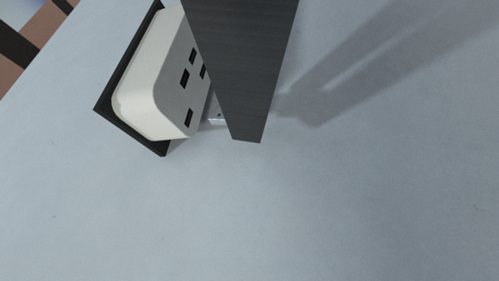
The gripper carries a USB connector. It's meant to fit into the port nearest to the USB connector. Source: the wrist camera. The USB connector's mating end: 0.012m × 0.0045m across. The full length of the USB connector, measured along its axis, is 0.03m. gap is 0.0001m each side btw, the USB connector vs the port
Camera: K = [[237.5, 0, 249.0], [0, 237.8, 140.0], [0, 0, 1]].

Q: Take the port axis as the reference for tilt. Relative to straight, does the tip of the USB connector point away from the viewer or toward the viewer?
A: away

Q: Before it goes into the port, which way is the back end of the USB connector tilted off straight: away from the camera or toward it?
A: The back end is tilted 6° toward the camera.

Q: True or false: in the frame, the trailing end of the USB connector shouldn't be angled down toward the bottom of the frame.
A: True

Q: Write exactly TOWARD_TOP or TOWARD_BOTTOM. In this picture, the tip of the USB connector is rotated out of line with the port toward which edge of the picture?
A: TOWARD_TOP

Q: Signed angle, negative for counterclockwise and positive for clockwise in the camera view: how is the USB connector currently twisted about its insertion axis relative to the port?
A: 11°

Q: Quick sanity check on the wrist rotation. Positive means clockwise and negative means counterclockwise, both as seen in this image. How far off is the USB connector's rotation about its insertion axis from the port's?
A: 11°

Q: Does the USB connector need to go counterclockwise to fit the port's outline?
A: Yes
